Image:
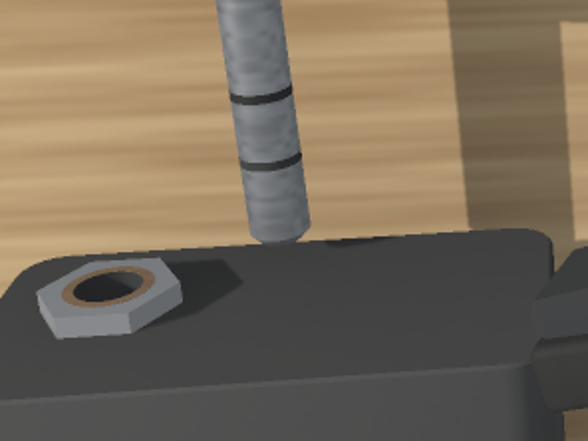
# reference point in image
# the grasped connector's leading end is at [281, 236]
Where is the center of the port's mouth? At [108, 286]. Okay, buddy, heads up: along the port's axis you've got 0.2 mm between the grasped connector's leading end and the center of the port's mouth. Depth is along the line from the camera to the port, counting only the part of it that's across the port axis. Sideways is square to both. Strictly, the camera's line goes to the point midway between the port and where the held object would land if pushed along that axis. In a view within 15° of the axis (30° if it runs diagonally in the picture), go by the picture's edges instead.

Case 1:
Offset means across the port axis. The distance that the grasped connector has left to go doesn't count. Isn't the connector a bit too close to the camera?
No

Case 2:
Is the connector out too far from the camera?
Yes

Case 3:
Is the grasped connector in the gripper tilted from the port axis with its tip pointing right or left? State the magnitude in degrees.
Right, 0.7 degrees

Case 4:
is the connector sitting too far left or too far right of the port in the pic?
too far right

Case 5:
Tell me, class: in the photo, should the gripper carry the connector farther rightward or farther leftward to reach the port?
It should carry it farther leftward.

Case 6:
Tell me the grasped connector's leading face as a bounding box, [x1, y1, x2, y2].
[260, 227, 302, 245]

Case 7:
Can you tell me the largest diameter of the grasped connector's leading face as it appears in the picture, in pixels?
43 px

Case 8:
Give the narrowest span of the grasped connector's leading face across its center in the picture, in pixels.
17 px

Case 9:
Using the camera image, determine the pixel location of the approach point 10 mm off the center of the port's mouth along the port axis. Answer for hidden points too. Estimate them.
[93, 196]

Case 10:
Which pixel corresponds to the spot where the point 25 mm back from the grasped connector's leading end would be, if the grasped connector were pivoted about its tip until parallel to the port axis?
[253, 17]

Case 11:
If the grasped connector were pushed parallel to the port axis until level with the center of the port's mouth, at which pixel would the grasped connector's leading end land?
[281, 238]

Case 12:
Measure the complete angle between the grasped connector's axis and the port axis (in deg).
0.7 degrees
